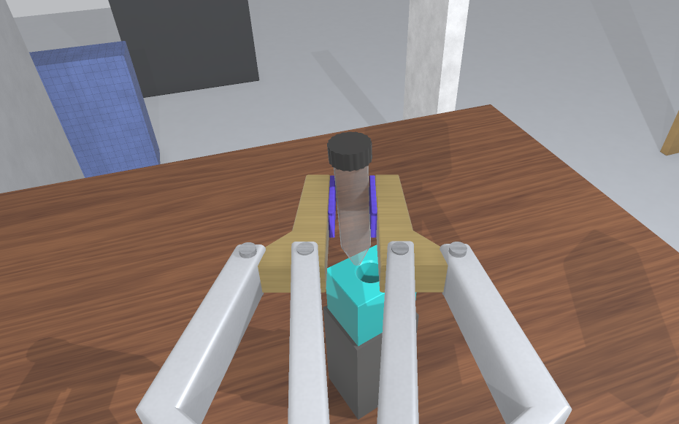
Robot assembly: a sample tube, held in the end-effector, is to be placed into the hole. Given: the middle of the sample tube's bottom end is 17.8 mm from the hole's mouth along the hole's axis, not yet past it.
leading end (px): (357, 263)
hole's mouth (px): (370, 271)
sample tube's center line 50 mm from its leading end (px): (349, 148)
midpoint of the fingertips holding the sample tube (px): (352, 187)
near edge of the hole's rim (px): (370, 281)
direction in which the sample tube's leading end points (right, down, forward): [0.05, 0.78, 0.63]
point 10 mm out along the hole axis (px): (370, 254)
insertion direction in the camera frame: [0.02, 0.78, 0.63]
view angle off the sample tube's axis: 45°
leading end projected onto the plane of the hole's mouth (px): (357, 294)
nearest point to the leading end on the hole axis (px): (370, 239)

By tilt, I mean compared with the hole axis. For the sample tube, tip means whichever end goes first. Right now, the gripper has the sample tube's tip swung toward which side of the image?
Right

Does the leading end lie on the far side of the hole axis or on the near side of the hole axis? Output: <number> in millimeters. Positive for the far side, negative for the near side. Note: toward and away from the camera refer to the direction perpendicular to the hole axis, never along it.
-12.9

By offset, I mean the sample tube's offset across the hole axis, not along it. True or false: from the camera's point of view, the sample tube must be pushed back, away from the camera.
True
